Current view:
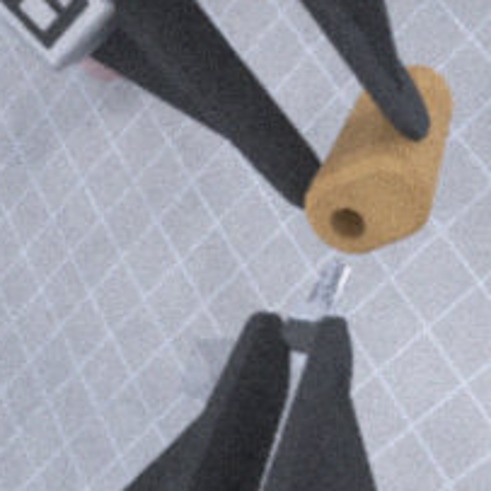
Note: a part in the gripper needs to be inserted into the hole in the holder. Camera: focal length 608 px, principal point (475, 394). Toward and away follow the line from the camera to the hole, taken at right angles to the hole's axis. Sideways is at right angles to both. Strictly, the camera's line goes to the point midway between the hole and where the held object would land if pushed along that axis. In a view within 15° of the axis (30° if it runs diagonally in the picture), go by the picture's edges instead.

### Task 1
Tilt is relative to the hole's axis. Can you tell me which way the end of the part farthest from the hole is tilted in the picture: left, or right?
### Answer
Left
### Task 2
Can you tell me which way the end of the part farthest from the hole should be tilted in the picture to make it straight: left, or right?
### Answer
Right
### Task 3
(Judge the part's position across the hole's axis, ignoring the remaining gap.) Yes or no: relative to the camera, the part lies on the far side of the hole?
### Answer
Yes
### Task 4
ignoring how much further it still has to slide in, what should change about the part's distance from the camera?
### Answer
make it closer
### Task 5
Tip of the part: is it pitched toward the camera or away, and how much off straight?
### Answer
Away, 6°
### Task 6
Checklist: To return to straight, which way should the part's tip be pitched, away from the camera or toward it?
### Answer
The tip should be pitched 6° toward the camera.
